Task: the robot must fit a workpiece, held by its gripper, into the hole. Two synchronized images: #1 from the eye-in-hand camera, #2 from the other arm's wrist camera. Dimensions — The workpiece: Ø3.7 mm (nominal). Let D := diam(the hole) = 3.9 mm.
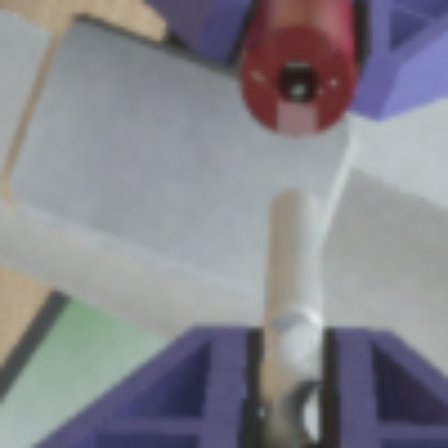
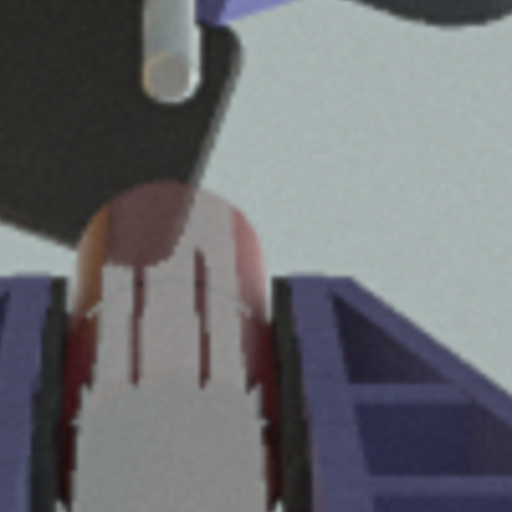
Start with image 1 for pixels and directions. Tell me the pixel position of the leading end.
(294, 211)

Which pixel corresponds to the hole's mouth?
(297, 82)

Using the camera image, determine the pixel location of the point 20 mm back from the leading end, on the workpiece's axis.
(292, 307)

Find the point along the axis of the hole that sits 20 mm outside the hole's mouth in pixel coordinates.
(296, 147)

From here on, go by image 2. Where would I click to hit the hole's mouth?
(169, 269)

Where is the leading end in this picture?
(169, 77)

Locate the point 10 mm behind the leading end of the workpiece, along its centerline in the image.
(169, 37)

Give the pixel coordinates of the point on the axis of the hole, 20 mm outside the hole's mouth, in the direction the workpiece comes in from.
(169, 153)

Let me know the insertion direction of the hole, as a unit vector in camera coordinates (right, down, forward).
[0.00, 0.35, -0.94]

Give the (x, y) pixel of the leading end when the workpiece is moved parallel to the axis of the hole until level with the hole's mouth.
(169, 269)

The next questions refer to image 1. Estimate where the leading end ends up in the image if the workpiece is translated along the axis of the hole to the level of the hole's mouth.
(297, 82)

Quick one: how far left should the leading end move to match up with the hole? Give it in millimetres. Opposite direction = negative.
0.0
